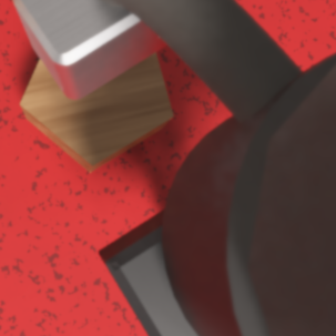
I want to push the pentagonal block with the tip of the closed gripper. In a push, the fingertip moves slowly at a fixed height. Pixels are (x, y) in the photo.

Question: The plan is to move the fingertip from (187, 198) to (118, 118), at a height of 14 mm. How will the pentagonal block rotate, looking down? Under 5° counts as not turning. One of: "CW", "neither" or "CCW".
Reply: neither
